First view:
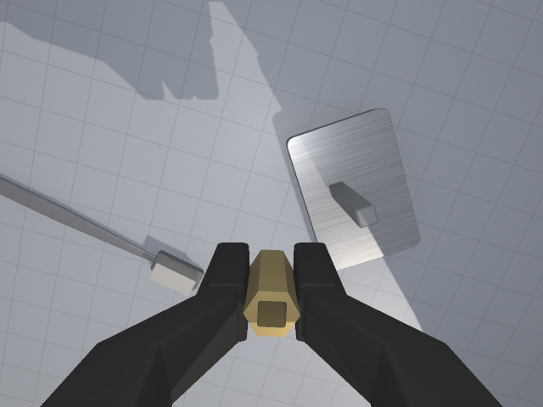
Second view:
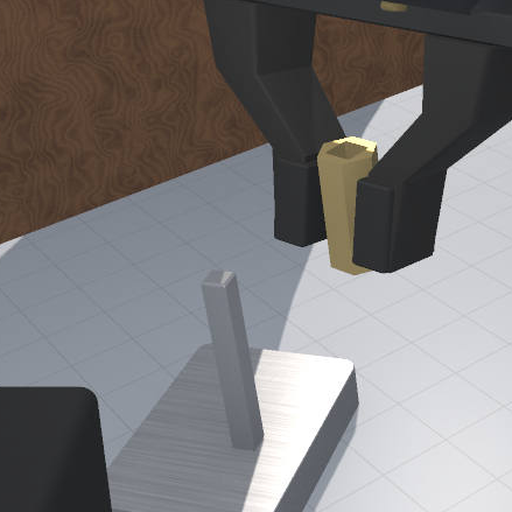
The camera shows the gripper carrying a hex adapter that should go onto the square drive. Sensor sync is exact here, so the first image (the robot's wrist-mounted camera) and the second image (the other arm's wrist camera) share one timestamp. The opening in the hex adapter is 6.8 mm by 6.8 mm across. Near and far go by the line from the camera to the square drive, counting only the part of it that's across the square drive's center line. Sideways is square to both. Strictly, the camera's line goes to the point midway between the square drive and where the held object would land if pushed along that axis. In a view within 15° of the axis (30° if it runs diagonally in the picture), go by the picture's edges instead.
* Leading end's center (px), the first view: (271, 267)
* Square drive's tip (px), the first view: (367, 217)
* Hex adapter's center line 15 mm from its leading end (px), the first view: (271, 289)
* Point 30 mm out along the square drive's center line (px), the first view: (404, 250)
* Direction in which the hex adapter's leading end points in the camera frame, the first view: [-0.01, -0.22, 0.98]
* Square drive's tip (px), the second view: (218, 276)
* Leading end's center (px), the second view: (359, 260)
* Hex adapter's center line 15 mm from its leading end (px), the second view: (352, 201)
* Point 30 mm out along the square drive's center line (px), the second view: (196, 160)
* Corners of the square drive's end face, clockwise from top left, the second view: (212, 269), (233, 271), (223, 284), (202, 281)
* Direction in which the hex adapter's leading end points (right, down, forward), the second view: [0.08, 0.86, 0.51]
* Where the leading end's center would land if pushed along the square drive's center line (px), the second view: (361, 281)
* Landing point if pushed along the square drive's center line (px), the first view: (271, 260)

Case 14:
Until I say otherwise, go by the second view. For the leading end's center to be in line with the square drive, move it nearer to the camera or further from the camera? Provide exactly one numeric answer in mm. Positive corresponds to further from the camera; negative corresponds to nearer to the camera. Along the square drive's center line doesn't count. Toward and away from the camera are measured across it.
+11.3

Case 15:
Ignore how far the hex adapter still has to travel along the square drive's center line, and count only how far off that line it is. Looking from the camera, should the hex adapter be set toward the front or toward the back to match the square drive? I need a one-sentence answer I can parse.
It should be set toward the back.

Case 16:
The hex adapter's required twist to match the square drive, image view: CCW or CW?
CCW

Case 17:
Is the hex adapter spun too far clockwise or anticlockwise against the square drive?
clockwise
